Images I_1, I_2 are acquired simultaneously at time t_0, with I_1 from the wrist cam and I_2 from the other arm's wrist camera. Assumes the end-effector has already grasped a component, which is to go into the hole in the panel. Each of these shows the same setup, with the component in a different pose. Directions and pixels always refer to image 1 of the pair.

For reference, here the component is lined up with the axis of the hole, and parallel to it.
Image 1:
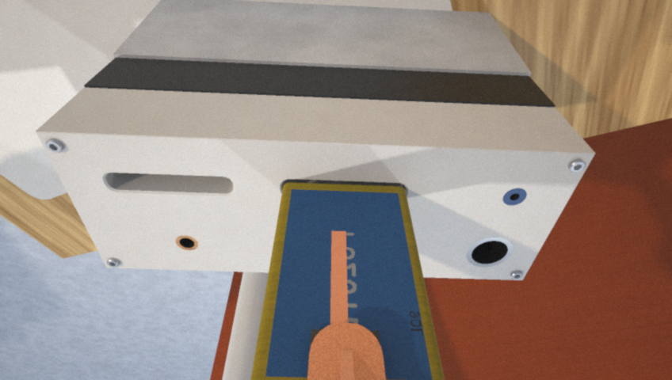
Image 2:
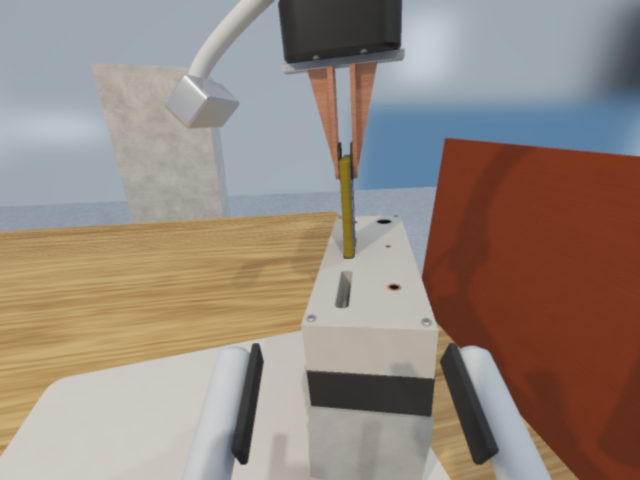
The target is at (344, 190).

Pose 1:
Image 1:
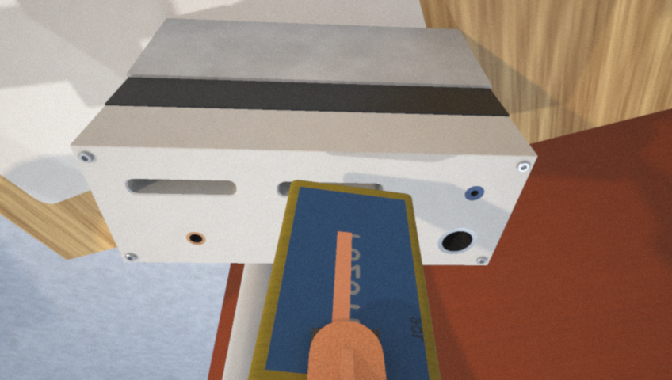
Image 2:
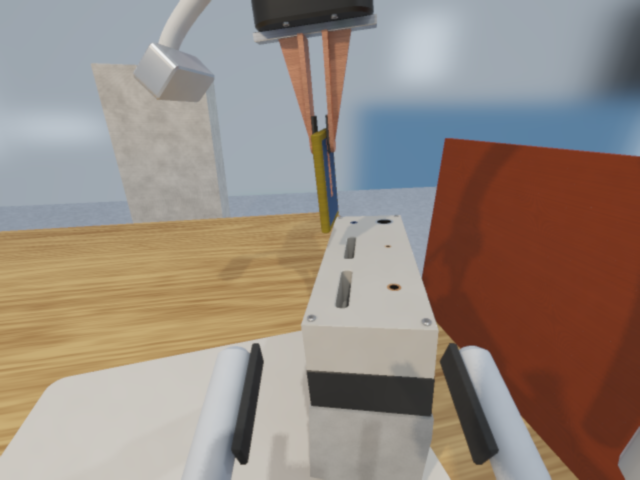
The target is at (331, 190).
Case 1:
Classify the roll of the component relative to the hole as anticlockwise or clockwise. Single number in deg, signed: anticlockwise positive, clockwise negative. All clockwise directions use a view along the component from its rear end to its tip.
-5

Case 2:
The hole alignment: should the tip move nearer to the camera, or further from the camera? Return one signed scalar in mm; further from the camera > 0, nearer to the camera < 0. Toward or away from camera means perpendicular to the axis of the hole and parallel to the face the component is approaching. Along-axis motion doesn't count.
+17.7

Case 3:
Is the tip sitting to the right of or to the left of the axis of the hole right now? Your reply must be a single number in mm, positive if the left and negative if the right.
-9.1

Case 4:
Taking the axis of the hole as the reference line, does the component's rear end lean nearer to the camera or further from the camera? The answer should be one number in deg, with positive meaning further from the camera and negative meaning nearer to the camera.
-1

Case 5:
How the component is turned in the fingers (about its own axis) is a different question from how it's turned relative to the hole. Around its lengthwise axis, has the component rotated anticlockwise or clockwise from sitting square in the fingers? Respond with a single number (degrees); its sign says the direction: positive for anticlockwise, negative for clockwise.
-5

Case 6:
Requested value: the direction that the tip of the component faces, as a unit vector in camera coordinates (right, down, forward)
[0.05, -0.63, 0.77]

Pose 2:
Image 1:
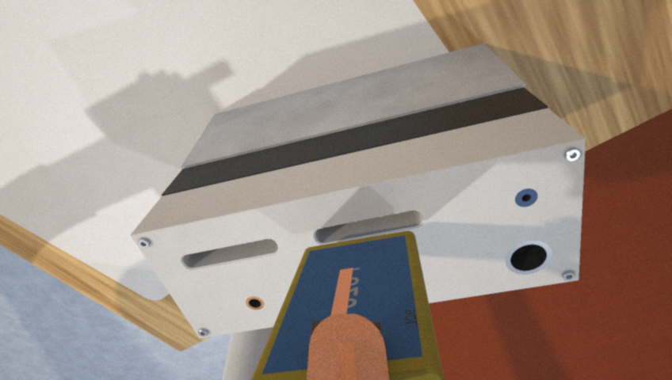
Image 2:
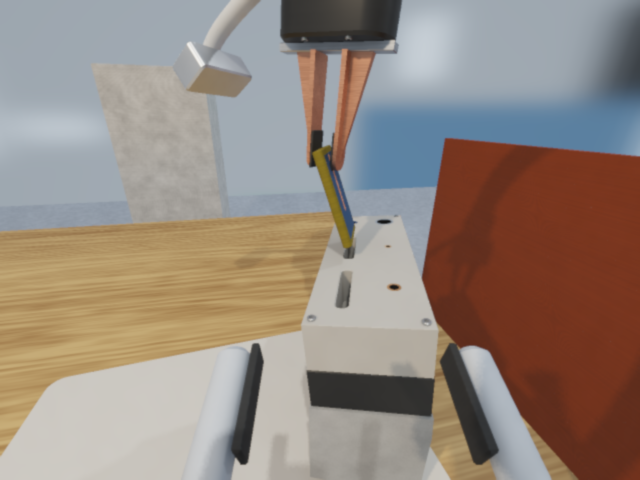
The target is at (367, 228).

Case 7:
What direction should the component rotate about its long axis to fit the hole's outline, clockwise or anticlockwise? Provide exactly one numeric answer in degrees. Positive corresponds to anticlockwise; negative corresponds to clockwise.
+1

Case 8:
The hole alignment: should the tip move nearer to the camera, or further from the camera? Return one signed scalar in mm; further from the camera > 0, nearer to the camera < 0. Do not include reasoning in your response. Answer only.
-1.3

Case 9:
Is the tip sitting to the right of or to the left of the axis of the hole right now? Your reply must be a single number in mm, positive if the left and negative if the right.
+4.1

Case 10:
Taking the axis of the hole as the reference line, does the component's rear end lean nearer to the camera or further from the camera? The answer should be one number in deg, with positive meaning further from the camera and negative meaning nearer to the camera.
-14

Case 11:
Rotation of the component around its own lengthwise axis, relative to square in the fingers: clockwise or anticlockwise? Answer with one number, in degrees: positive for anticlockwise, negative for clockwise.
+19

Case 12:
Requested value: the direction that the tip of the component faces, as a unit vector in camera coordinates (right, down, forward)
[0.11, -0.30, 0.95]
